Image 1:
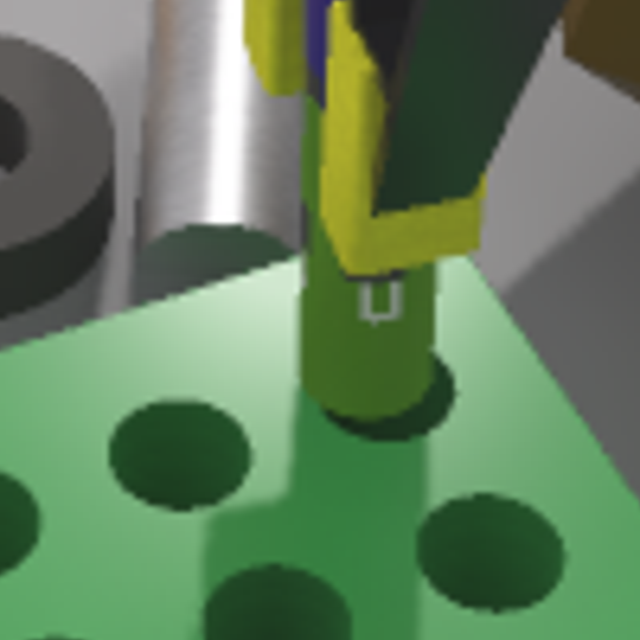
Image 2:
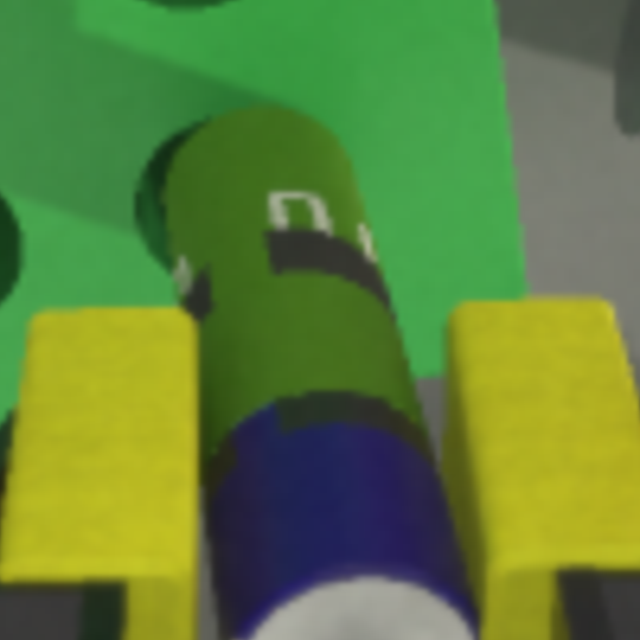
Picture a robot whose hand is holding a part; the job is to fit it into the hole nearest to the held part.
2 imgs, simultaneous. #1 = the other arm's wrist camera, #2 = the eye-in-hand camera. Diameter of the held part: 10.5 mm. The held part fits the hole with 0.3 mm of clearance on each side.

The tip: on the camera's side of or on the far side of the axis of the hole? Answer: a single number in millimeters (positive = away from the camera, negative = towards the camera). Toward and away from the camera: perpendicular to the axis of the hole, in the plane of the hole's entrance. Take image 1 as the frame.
0.7
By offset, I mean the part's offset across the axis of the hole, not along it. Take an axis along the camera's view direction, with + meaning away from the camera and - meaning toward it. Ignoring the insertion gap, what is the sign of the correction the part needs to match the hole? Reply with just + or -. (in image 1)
-
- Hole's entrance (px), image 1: [384, 387]
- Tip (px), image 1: [364, 374]
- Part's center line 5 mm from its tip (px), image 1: [366, 328]
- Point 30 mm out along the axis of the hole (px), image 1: [410, 116]
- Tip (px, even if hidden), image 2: [259, 190]
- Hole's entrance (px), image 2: [236, 206]
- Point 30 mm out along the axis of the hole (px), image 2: [240, 510]
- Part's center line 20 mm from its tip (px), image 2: [297, 373]
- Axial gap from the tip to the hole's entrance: 0.5 mm
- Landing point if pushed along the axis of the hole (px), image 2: [259, 186]
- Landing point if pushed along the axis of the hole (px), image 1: [364, 378]
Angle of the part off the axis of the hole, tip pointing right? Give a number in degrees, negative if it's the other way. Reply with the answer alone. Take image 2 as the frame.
-4
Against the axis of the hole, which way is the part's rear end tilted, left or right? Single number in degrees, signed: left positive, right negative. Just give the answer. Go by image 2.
-4
